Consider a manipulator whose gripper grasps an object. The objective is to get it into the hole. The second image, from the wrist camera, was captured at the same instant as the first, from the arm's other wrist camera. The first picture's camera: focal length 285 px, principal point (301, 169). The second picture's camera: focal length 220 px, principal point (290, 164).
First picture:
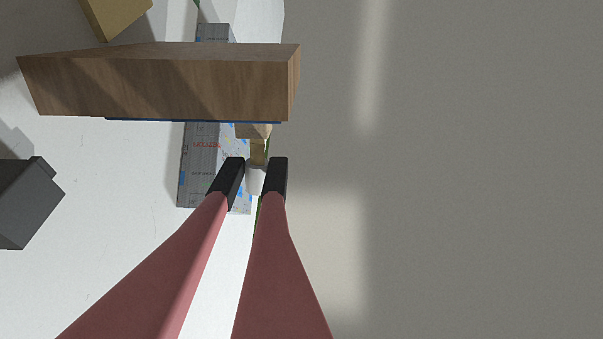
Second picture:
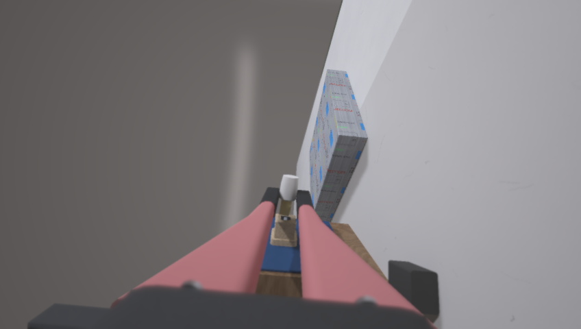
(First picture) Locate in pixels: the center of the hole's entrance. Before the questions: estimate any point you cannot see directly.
(254, 133)
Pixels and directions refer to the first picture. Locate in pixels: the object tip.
(257, 140)
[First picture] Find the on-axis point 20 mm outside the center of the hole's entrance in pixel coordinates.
(257, 169)
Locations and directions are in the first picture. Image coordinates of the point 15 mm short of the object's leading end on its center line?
(257, 167)
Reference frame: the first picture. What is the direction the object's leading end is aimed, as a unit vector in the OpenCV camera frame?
[0.08, -0.88, -0.48]
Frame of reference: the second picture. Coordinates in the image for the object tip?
(284, 213)
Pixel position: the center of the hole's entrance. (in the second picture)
(285, 218)
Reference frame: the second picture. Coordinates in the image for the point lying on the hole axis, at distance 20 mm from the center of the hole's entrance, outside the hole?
(288, 192)
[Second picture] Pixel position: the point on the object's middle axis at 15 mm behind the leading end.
(287, 194)
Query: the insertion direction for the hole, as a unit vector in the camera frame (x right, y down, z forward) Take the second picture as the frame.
[-0.10, 0.99, 0.14]
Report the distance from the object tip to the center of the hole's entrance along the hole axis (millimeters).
3
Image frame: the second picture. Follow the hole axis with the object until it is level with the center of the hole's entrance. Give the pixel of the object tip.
(284, 218)
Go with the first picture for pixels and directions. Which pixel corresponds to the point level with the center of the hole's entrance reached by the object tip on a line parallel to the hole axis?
(256, 133)
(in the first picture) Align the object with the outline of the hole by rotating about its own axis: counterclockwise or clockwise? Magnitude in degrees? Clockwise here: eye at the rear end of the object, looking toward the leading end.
Can't tell exactly from this view: probably between 3° counterclockwise and 32° counterclockwise. A closer look or another angle would help.
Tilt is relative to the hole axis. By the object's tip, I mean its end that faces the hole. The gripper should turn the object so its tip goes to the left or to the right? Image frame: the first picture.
So the tip goes to the left.
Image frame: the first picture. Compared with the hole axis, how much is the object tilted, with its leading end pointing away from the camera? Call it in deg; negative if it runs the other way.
-2
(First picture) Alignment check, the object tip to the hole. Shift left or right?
left
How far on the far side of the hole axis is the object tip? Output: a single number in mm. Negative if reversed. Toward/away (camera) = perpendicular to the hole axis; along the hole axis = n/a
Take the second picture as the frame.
-1
